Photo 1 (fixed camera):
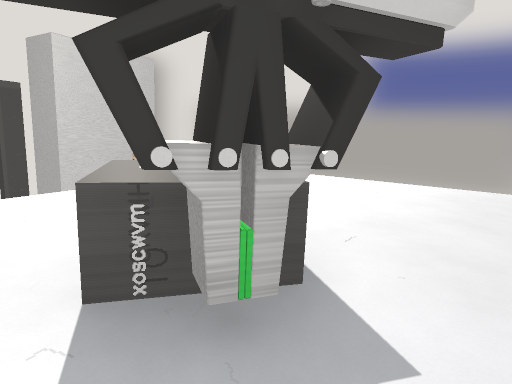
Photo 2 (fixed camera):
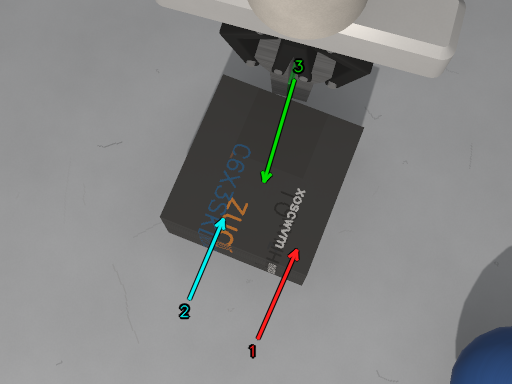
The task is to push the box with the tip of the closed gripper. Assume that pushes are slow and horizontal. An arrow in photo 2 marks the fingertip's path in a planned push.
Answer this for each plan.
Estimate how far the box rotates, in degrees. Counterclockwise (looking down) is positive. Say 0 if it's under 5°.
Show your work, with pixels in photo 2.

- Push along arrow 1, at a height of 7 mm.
Center of mass: [263, 181]
Path: [258, 338] to [296, 250]
Looking along the push, its line passes 31 mm right of the center of mass.
Pushing on the right turns it counterclockwise.
Answer: 14
